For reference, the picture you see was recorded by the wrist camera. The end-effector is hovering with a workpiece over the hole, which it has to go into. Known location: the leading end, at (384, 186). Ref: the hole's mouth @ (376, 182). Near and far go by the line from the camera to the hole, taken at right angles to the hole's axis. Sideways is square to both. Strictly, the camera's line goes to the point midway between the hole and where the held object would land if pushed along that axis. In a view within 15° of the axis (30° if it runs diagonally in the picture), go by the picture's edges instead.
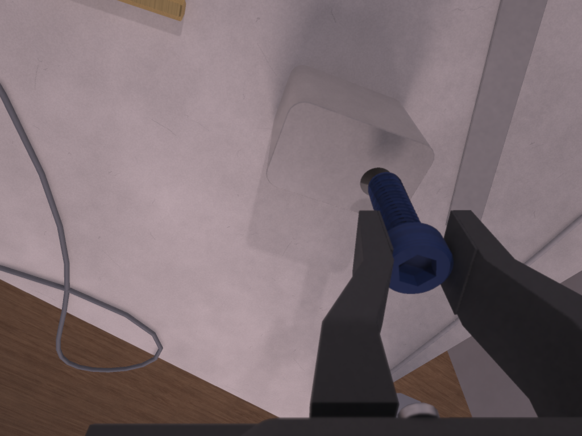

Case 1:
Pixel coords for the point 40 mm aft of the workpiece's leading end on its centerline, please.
(413, 259)
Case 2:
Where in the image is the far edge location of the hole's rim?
(381, 195)
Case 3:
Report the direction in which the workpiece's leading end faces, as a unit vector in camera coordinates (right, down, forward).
[0.02, -0.55, 0.83]
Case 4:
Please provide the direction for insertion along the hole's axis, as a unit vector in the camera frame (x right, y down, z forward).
[0.03, -0.55, 0.83]
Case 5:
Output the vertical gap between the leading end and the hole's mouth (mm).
13 mm
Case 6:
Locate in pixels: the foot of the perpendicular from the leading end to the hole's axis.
(382, 200)
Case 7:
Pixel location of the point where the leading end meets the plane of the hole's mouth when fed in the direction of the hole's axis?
(378, 169)
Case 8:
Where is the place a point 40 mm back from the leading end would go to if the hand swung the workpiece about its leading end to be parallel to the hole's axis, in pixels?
(411, 259)
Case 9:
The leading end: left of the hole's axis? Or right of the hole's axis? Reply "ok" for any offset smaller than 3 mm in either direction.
ok
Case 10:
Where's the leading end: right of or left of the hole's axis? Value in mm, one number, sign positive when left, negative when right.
-2
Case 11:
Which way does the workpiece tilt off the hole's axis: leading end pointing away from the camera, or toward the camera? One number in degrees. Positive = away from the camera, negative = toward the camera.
0
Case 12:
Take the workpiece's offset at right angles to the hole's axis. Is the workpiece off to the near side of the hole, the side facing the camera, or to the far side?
near
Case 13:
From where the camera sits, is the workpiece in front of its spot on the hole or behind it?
in front
